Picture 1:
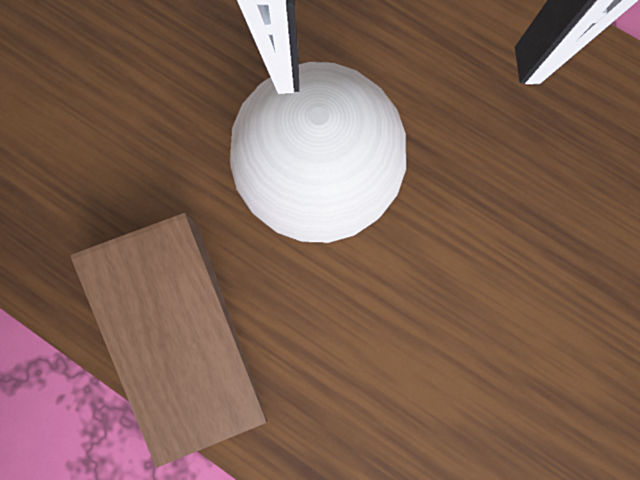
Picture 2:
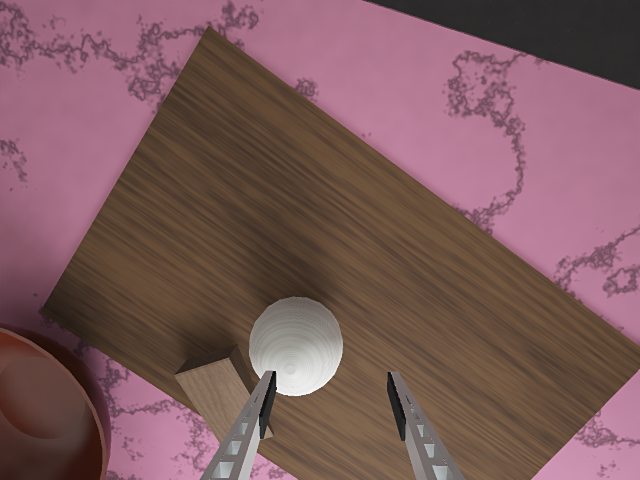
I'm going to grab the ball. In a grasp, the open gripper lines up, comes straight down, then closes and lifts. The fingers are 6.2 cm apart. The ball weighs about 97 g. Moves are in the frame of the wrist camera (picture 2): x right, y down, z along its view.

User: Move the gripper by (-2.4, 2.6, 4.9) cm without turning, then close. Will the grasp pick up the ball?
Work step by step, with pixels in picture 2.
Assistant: Open fingertips: (253, 385) and (339, 385)
Their height above the table: 4.1 cm
Way in: clear.
The fingers overlap it by 1.8 cm from their tips.
They meet a corner or a slope.
That's too steep for friction to hold.
Answer: No.

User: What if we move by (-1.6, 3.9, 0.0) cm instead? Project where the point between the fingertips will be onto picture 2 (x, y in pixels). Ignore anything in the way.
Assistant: (303, 449)

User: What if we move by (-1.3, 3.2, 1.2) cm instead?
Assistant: (309, 424)

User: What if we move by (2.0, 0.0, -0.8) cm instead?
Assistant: (368, 387)

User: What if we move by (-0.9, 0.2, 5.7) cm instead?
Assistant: (316, 348)

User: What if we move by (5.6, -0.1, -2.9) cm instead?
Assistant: (453, 407)

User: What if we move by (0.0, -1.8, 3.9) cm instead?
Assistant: (329, 328)

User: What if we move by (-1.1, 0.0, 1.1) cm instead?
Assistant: (312, 372)
